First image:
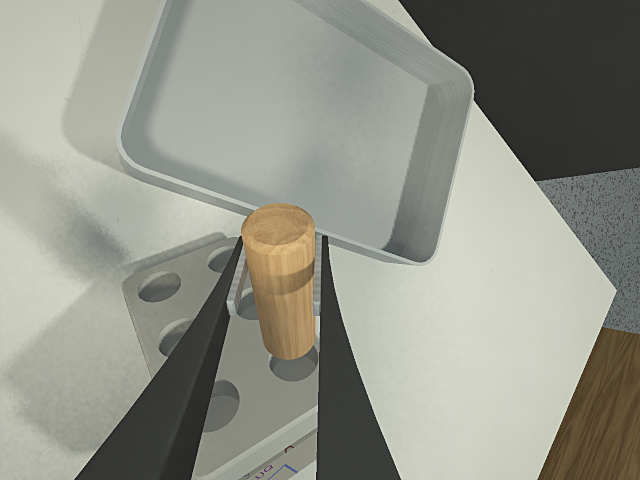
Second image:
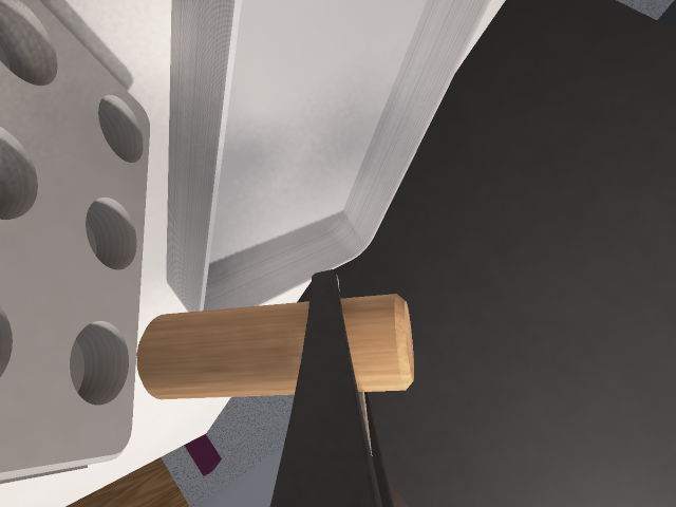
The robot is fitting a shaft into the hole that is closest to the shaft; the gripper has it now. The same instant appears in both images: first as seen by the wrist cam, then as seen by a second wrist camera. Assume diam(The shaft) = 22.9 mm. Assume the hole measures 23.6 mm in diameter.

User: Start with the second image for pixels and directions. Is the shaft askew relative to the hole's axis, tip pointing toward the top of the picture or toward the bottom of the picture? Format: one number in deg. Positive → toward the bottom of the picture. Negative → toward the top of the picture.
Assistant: -3.9
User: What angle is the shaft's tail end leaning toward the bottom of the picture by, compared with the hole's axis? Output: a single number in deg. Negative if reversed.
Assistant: 3.9
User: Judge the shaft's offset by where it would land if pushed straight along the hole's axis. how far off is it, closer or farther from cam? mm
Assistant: closer, 1.7 mm
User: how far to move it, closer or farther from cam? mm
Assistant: farther, 1.7 mm
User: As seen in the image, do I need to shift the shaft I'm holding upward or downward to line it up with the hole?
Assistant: upward
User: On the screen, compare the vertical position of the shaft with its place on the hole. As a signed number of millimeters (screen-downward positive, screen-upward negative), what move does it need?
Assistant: -0.7 mm
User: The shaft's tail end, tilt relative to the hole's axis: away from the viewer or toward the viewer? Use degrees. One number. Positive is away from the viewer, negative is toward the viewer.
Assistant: -3.2
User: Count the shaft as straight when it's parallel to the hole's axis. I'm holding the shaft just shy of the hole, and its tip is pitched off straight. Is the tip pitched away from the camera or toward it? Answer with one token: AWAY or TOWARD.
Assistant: AWAY
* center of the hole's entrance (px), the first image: [293, 358]
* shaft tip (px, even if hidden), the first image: [289, 337]
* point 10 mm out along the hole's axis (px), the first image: [292, 346]
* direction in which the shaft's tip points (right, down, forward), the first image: [-0.01, 0.69, 0.72]
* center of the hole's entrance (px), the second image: [102, 362]
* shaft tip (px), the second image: [159, 356]
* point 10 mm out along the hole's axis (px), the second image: [133, 357]
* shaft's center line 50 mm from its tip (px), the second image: [334, 345]
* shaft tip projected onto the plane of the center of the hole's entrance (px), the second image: [97, 365]
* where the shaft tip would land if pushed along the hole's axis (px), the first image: [291, 361]
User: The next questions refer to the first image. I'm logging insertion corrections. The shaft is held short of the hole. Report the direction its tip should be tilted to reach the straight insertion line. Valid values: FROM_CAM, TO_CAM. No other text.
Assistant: TO_CAM
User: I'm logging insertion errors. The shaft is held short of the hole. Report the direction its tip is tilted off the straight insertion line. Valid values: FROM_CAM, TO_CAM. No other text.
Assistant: FROM_CAM
